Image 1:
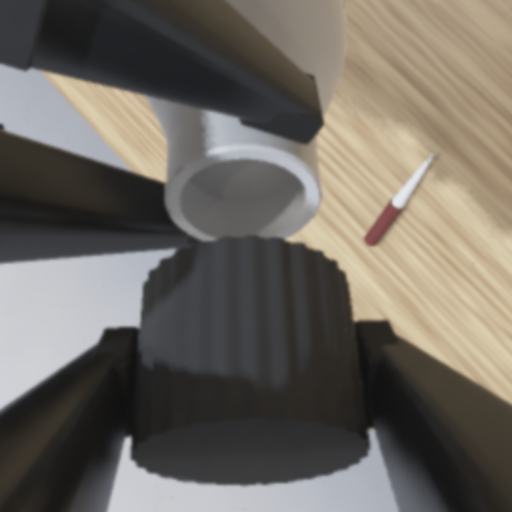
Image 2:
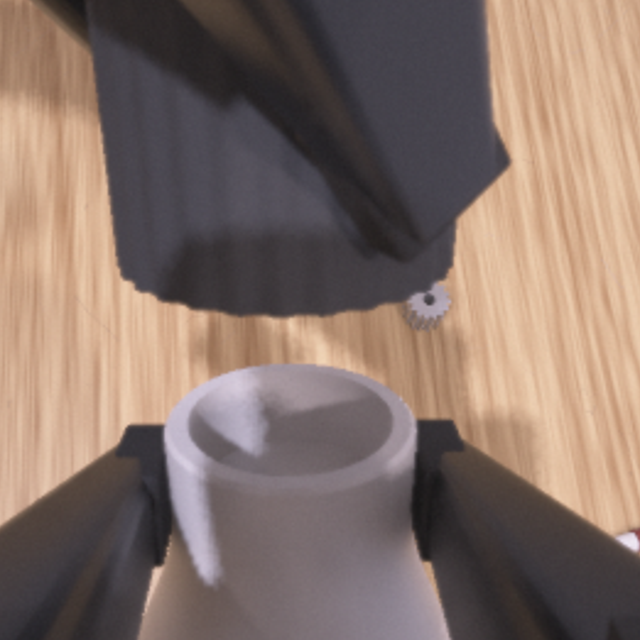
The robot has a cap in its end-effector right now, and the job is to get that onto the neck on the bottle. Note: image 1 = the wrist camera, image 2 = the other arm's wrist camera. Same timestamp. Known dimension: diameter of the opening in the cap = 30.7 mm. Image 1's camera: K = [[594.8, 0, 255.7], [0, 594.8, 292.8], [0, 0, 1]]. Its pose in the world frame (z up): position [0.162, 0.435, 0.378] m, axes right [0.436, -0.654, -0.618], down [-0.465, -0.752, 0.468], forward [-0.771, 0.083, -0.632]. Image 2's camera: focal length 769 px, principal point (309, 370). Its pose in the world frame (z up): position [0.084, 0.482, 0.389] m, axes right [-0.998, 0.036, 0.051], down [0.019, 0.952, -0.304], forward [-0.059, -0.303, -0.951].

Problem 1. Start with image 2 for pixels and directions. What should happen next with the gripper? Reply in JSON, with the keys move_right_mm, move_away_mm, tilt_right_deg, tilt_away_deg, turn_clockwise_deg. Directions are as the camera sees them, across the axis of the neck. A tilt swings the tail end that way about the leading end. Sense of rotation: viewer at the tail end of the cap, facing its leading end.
{"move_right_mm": 0.2, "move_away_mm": 0.1, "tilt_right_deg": 0, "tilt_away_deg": 0, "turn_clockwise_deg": 0}
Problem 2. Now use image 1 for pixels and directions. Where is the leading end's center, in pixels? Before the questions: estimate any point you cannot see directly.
(246, 296)
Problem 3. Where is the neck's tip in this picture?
(243, 204)
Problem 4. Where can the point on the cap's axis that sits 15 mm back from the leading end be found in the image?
(248, 376)
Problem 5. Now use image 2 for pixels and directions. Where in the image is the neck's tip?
(290, 417)
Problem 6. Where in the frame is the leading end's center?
(286, 253)
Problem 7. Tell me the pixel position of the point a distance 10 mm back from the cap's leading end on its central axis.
(284, 159)
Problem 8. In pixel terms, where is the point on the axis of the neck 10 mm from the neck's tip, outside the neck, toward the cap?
(289, 342)
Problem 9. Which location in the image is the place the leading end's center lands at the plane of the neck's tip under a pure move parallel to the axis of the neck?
(288, 417)
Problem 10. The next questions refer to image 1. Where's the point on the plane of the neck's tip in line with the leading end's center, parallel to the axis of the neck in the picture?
(243, 203)
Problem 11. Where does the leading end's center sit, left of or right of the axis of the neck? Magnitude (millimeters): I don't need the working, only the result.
0.0 mm
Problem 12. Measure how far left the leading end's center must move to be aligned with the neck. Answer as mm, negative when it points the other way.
0.0
